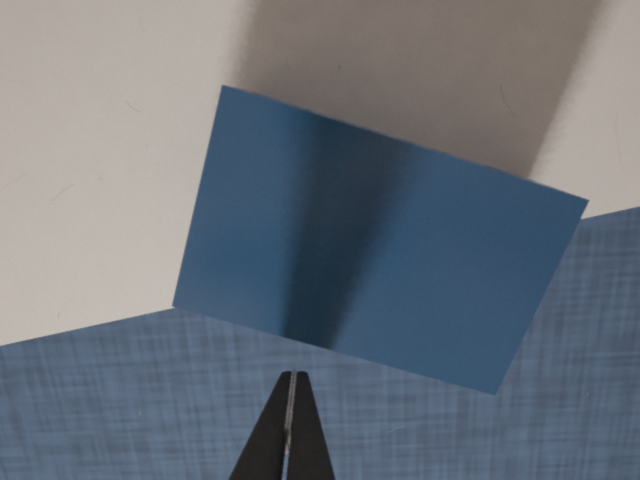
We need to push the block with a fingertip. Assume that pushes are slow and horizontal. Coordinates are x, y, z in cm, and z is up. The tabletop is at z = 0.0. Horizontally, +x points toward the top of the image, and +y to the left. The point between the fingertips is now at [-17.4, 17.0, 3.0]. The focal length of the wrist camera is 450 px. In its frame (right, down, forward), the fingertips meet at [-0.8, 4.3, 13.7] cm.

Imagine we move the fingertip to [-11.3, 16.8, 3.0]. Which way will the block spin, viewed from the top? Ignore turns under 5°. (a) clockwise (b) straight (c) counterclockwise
a

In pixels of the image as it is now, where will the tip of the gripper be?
[296, 181]

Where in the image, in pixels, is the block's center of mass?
[366, 236]
